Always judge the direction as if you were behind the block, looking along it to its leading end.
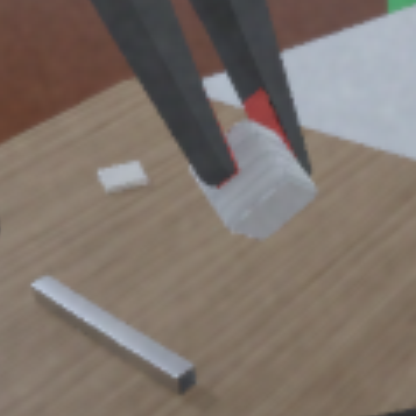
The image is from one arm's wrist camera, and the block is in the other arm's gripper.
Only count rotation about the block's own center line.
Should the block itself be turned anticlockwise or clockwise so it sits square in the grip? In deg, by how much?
clockwise, 16.0°
